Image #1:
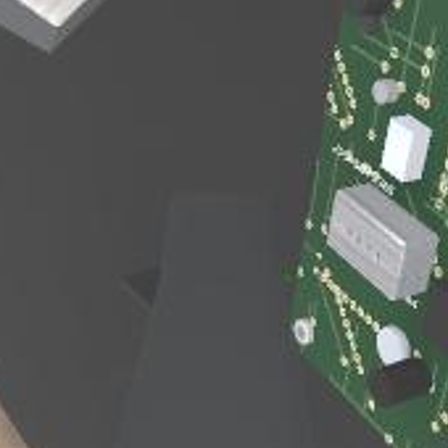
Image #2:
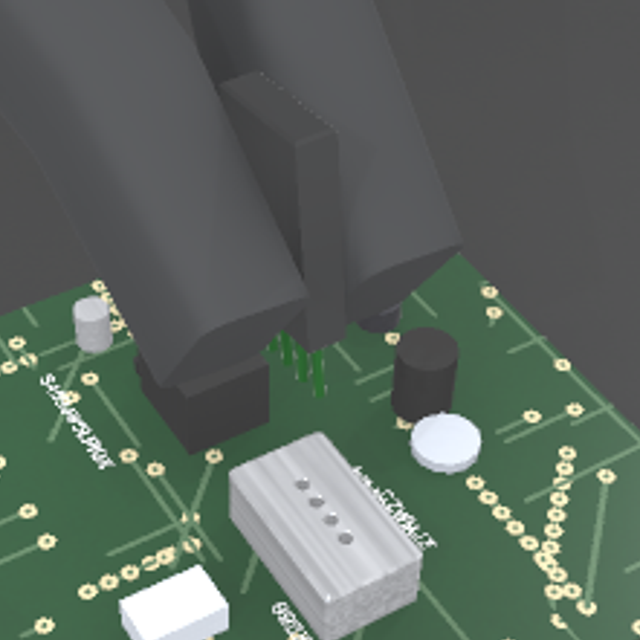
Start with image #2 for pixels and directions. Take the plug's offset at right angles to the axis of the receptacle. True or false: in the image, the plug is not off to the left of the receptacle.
False
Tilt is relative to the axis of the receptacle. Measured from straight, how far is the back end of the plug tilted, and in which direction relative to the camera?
6°, away from the camera
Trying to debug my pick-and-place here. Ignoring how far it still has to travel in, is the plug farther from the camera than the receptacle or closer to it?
Farther
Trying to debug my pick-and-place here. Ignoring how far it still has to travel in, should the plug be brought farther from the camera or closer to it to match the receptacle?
Closer
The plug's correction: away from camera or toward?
Toward the camera.
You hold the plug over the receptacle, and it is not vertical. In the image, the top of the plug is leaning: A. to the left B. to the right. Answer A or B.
A
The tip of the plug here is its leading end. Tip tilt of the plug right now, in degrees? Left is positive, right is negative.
-4°
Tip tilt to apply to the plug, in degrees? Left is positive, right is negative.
+4°
